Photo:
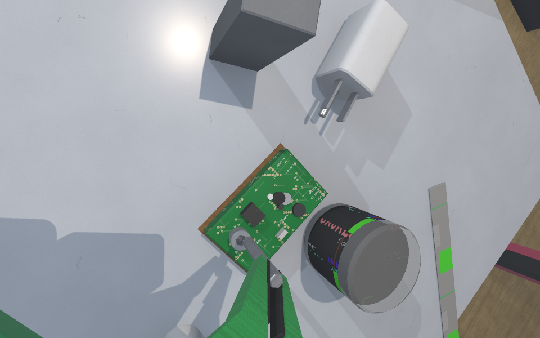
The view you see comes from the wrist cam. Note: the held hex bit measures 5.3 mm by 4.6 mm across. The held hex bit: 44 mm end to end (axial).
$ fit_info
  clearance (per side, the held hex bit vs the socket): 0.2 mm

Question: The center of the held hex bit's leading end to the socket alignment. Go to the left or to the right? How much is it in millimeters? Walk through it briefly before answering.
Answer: Tip at (247, 241), socket at (241, 240)
Gap along the axis ≈ 9.7 mm
Pushed straight in, it lands at (243, 235)
Its miss has a component of 2.1 px to the right
Scale that way ≈ 1.91 px/mm
Offset = 2.1 / 1.91 = 1.1 mm
=> left, 1.1 mm
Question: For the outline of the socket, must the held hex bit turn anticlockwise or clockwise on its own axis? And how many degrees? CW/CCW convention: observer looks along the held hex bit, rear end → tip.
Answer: anticlockwise, 1°
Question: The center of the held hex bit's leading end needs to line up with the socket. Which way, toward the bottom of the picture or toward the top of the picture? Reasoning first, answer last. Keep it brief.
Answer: Tip at (247, 241), socket at (241, 240)
Gap along the axis ≈ 9.7 mm
Pushed straight in, it lands at (243, 235)
Its miss has a component of 4.8 px toward the top of the picture
Scale that way ≈ 1.91 px/mm
Offset = 4.8 / 1.91 = 2.5 mm
=> down
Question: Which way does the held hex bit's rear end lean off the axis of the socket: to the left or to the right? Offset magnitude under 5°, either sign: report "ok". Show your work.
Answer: Tip at (247, 241)
30 mm back along its center line: (264, 265)
If it were straight, that would be at (264, 265)
The difference has a component of 0.0 px to the right
At about 2.53 px/mm, that's 0.0 / 2.53 = 0.0 mm
Its rear end leans asin(0.0 / 30) = 0° that way
=> ok
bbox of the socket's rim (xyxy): [236, 235, 246, 245]
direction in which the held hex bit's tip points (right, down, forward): [-0.30, -0.06, 0.95]
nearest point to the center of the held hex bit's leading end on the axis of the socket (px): (245, 246)
